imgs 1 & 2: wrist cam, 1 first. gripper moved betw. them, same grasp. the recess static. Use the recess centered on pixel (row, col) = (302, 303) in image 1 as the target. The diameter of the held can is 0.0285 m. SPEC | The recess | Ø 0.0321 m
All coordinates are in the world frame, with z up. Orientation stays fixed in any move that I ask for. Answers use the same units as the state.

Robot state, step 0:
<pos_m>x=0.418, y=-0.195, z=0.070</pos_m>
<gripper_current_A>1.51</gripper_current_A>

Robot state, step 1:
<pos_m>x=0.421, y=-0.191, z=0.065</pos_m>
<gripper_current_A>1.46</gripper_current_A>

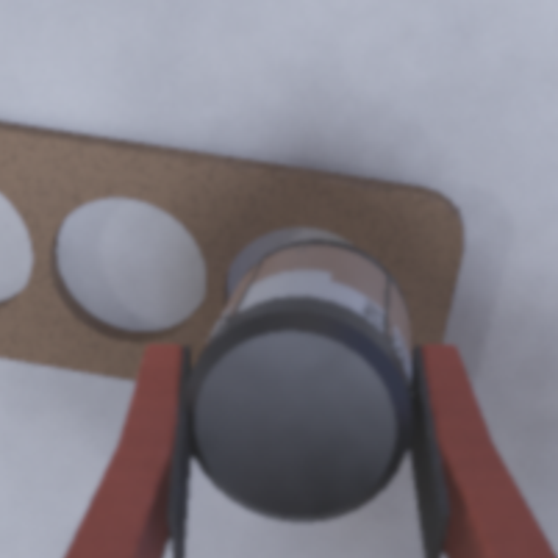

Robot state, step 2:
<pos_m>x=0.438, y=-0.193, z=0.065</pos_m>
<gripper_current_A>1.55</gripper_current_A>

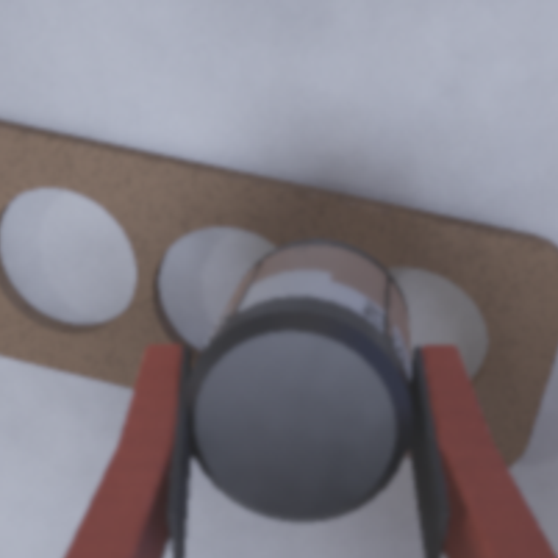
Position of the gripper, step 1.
x=0.421, y=-0.191, z=0.065
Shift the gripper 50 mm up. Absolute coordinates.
x=0.438, y=-0.193, z=0.115
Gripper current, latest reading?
1.55 A
